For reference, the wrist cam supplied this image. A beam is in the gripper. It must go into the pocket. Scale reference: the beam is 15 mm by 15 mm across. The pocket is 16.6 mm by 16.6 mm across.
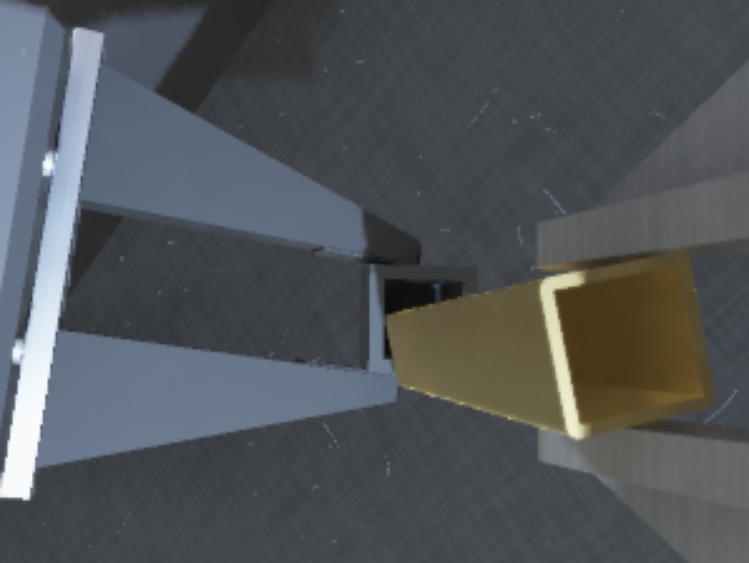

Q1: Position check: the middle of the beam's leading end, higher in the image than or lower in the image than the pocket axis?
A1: Lower
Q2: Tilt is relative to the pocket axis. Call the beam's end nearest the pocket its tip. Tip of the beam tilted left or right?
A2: Left
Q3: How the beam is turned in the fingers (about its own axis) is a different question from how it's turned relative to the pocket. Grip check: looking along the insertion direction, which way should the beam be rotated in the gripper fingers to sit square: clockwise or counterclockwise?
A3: Clockwise
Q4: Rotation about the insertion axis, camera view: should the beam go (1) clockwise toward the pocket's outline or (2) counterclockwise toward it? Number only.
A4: 1
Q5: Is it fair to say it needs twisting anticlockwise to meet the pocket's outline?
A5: No
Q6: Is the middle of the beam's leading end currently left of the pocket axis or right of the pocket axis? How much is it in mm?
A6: 0.0 mm
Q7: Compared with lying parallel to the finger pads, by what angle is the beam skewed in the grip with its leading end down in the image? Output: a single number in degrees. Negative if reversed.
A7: 0.0
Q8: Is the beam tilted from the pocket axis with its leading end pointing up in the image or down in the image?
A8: Down
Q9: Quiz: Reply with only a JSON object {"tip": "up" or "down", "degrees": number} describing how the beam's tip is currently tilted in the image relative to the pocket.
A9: {"tip": "down", "degrees": 1.6}
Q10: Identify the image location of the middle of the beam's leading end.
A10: (427, 344)
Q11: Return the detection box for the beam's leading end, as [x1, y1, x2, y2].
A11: [384, 301, 469, 387]
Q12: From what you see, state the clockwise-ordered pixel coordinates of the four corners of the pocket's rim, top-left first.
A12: (384, 279), (463, 281), (461, 359), (383, 358)
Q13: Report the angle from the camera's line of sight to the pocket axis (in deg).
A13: 7.8
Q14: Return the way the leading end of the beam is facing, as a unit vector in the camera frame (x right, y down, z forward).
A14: [-0.22, 0.00, 0.98]
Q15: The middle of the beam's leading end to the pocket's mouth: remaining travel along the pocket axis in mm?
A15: Hard to tell when looking along the axis: probably 0 to 18 mm. A side view would settle it.
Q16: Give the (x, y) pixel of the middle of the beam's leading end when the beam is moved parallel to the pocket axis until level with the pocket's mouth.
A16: (423, 343)
